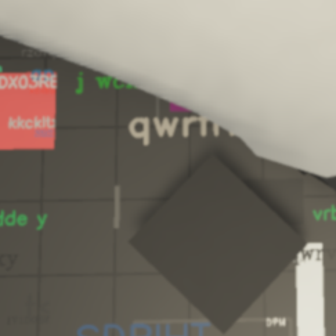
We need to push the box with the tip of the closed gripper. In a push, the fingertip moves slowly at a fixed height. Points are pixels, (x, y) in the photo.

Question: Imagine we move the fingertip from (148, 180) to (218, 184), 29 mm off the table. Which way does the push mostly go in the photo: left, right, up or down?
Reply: right

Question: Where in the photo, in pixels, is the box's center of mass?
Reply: (222, 243)

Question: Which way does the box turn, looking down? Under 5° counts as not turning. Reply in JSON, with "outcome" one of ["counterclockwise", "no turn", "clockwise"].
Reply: {"outcome": "clockwise"}
